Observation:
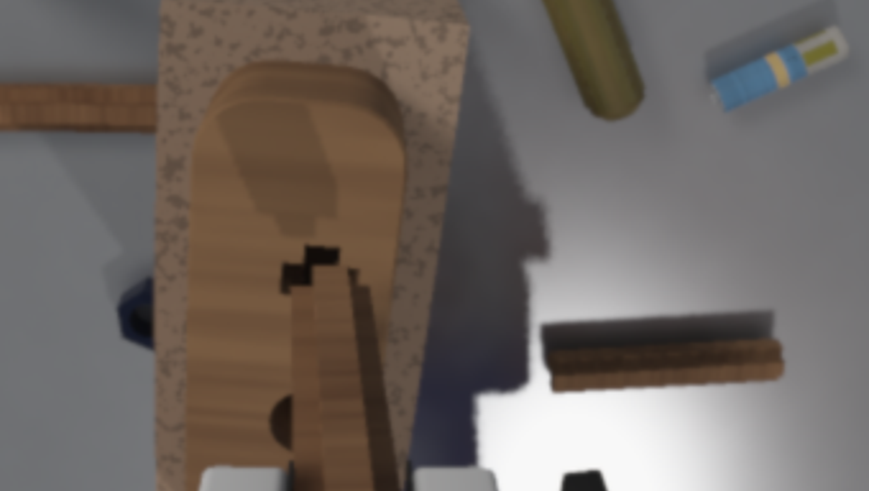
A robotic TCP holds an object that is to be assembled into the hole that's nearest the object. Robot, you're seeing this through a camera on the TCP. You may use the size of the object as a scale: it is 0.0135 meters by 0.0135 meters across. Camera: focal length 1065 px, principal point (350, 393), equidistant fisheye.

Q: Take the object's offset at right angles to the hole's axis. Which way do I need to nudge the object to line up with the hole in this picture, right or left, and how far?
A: Left, 2.1 mm
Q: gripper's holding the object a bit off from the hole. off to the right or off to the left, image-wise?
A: to the right
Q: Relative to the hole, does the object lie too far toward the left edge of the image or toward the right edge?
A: It lies too far toward the right edge.
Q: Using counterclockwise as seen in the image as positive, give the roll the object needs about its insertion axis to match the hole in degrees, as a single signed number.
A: -5.3
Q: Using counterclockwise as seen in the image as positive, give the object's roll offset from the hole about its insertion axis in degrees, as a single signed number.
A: 5.3
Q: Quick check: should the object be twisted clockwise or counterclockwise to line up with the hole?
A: clockwise
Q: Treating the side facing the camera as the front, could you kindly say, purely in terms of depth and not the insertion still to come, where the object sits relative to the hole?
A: In front of it
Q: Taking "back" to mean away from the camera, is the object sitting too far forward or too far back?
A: too far forward
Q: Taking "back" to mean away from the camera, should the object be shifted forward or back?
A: back
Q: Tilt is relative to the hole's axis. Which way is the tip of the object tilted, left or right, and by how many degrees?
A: Left, 3.4 degrees
